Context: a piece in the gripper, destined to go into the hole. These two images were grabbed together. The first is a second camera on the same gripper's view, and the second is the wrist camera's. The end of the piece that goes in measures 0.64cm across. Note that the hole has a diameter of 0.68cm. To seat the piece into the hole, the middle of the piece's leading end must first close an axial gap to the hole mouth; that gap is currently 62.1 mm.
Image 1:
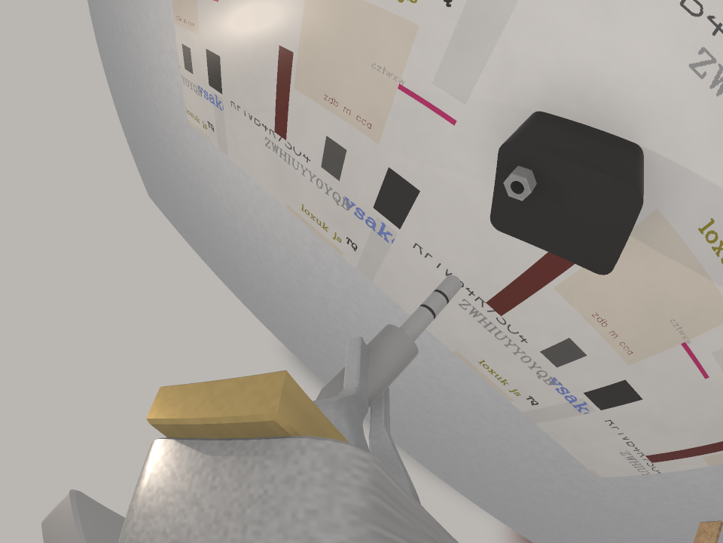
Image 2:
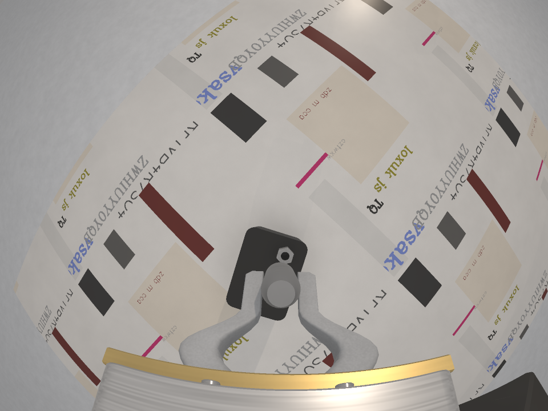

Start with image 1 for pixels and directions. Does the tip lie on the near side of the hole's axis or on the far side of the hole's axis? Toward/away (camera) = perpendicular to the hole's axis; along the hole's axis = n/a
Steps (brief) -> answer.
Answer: Tip at (455, 280), hole at (517, 187)
Gap along the axis ≈ 62.1 mm
Pushed straight in, it lands at (516, 196)
Its miss has a component of 7.5 px to the far side
Scale that way ≈ 1.74 px/mm
Offset = 7.5 / 1.74 = 4.3 mm
=> far side
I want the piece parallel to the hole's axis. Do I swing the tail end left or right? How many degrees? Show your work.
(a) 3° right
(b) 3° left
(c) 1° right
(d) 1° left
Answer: Tip at (455, 280)
30 mm back along its center line: (401, 340)
If it were straight, that would be at (406, 342)
The difference has a component of 5.2 px left
At about 3.27 px/mm, that's 5.2 / 3.27 = 1.6 mm
Its tail end leans asin(1.6 / 30) = 3° that way, so its tip points right
=> a
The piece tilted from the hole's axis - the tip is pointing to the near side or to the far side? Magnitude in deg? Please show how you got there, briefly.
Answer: Tip at (455, 280)
30 mm back along its center line: (401, 340)
If it were straight, that would be at (406, 342)
The difference has a component of 1.4 px to the far side
At about 1.37 px/mm, that's 1.4 / 1.37 = 1.0 mm
Its tail end leans asin(1.0 / 30) = 2° that way, so its tip points to the near side
=> 2° to the near side
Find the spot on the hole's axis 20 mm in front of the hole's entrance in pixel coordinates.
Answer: (502, 208)
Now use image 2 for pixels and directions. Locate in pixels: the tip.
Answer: (279, 269)
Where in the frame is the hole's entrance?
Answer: (285, 256)
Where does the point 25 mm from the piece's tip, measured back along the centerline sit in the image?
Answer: (279, 275)
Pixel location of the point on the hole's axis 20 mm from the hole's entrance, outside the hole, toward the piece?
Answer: (285, 259)
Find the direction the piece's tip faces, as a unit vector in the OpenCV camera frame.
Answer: [0.01, 0.13, 0.99]
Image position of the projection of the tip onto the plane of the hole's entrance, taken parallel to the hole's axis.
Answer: (279, 254)
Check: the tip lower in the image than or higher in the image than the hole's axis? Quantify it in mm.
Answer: 1.1 mm higher
